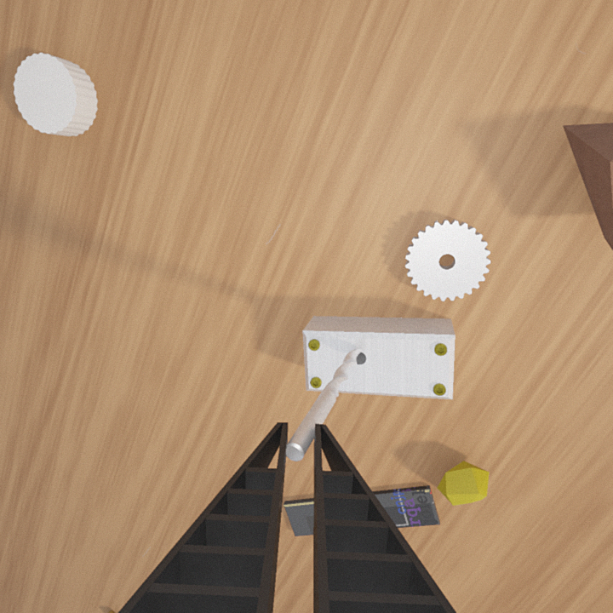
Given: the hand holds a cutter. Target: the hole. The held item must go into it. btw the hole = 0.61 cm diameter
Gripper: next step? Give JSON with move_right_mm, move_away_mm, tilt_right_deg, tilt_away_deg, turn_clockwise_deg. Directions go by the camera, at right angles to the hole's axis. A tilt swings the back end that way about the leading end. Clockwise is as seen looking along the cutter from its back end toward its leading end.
{"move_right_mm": 2.1, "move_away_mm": 2.8, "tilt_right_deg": 5, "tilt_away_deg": -2, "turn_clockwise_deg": 0}
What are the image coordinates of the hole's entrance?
[359, 358]
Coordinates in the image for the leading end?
[355, 352]
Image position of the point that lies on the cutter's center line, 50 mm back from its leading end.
[320, 409]
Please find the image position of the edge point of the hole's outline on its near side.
[361, 352]
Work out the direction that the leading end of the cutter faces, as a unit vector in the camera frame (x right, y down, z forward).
[0.33, -0.27, 0.90]
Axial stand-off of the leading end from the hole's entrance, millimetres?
1.6 mm
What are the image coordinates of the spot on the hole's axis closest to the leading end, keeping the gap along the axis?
[358, 359]
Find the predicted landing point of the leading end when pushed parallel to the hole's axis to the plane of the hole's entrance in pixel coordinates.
[356, 350]
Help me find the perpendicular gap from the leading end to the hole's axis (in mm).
3.5 mm
